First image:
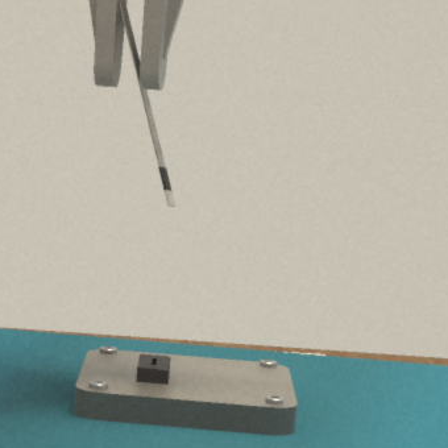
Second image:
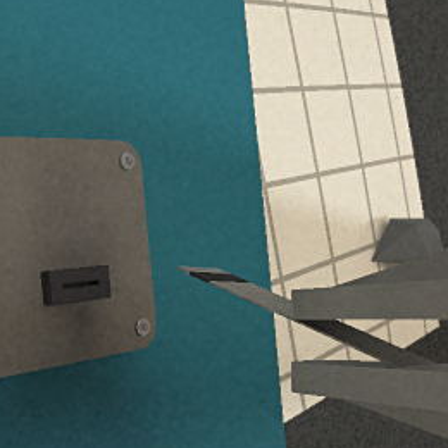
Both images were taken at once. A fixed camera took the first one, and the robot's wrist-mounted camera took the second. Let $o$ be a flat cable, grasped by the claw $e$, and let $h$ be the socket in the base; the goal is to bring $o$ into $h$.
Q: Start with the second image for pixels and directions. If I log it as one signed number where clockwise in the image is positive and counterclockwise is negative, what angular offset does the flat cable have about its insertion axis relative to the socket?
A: 6°
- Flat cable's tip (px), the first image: (171, 206)
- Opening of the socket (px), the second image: (82, 284)
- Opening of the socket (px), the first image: (154, 360)
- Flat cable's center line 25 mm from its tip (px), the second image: (285, 306)

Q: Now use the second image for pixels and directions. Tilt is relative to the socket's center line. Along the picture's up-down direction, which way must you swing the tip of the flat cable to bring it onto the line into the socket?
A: Downward
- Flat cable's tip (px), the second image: (197, 268)

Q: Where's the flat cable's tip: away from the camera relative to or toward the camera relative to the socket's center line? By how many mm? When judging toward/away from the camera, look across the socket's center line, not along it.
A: 1.4 mm toward

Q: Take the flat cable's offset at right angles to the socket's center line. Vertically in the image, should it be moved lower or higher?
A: Lower

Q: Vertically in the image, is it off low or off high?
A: High
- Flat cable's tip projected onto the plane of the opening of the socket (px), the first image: (159, 360)
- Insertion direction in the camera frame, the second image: [-0.76, 0.02, 0.65]
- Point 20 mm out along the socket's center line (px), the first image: (160, 283)
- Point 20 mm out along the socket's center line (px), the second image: (138, 279)

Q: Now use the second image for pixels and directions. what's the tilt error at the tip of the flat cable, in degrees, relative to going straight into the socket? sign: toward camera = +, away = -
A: -8°

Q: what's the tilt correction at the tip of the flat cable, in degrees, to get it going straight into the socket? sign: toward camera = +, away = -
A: +8°
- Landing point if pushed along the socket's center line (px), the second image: (77, 279)
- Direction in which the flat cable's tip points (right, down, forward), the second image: [-0.65, -0.31, 0.69]
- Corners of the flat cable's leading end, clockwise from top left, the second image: (177, 266), (217, 268), (217, 271), (176, 269)
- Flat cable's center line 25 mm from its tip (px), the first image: (148, 110)
